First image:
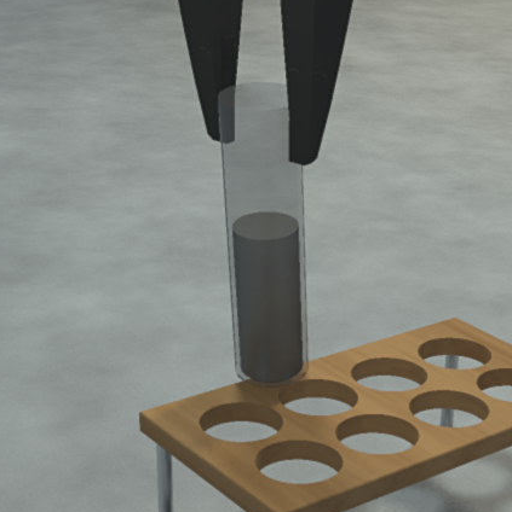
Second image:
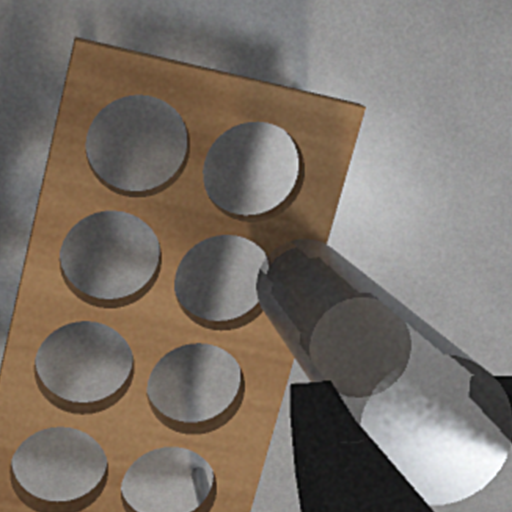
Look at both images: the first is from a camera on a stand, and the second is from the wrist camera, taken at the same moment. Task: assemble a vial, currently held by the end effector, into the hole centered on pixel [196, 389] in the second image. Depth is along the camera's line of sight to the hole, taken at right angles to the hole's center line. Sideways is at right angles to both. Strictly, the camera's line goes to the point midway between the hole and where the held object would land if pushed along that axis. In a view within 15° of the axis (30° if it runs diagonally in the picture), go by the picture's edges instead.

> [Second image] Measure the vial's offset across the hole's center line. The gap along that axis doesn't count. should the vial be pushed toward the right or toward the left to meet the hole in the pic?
toward the left
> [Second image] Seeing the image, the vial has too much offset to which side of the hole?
The right
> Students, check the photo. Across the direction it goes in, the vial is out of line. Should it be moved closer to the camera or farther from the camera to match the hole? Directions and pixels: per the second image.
Farther
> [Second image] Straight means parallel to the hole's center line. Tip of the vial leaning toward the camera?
No
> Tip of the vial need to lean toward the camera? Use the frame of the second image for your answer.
Yes
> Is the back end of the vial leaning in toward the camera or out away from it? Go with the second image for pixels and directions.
toward
